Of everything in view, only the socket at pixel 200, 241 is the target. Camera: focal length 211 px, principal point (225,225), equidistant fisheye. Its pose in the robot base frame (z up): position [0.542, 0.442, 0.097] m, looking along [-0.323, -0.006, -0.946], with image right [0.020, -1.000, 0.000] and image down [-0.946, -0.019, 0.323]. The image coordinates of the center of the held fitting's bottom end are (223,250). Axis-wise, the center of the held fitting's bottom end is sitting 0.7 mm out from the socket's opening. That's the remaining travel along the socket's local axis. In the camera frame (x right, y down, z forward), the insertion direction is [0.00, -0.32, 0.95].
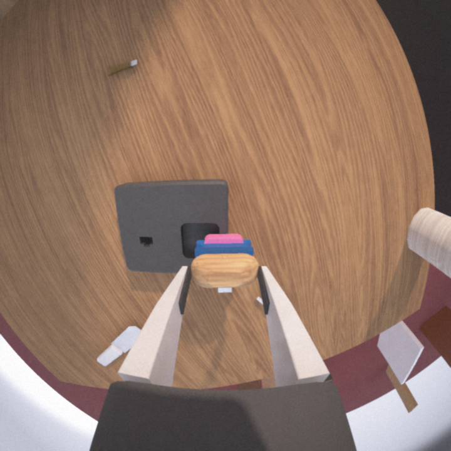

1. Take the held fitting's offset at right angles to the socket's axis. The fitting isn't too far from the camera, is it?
Yes, it is.

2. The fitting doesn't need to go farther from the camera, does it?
No, it doesn't.

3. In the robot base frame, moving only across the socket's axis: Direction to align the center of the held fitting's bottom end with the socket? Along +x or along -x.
+x

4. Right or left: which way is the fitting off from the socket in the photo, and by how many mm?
Right, 20.1 mm

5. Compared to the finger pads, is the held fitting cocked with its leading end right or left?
left

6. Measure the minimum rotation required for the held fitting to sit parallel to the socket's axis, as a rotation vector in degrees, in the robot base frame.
[-2, 0, 0]

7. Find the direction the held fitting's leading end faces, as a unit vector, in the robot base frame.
[0.00, 0.04, -1.00]

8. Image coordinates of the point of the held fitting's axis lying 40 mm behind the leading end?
(225,276)

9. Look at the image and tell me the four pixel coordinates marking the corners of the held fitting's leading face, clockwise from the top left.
(205,234), (241,234), (240,265), (206,265)

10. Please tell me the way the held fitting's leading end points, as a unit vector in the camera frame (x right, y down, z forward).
[-0.04, -0.32, 0.95]

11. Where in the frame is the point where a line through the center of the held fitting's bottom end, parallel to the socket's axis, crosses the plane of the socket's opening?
(223,250)
